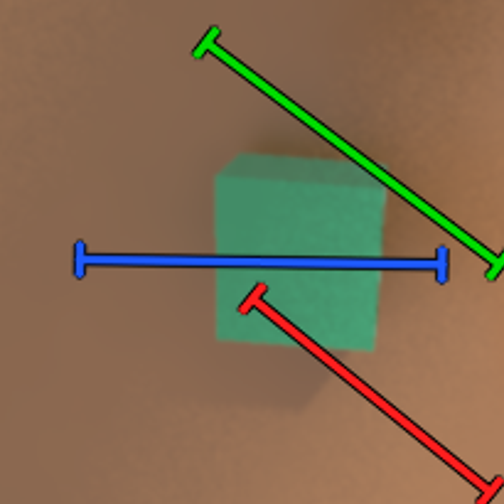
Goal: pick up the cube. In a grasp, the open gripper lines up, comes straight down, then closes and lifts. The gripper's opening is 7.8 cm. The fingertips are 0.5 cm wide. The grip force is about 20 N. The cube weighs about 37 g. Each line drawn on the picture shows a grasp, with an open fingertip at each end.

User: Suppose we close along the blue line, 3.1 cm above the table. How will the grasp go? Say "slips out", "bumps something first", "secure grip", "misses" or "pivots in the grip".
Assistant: secure grip
